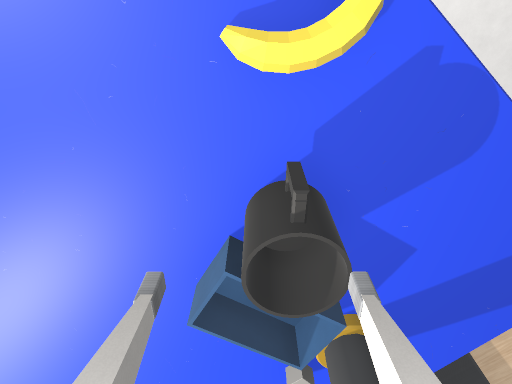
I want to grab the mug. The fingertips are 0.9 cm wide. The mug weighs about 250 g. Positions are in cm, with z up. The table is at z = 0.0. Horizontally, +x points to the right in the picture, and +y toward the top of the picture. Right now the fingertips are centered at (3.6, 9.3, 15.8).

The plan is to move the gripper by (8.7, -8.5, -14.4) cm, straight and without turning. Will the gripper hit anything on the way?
Yes

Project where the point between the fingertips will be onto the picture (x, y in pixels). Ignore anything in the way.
(339, 245)
